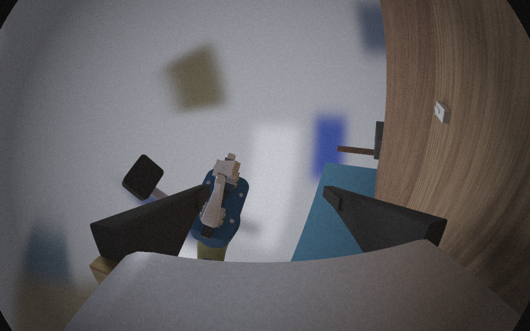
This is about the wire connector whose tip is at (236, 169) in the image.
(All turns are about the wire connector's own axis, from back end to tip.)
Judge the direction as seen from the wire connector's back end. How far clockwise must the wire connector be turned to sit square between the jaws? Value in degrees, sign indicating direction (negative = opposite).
-18

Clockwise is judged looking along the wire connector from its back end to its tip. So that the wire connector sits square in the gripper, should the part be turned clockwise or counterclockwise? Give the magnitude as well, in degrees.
counterclockwise, 18°

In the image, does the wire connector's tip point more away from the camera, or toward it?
toward

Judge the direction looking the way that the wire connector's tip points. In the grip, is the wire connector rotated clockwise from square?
yes

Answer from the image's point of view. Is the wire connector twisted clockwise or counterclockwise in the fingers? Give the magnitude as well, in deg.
counterclockwise, 18°
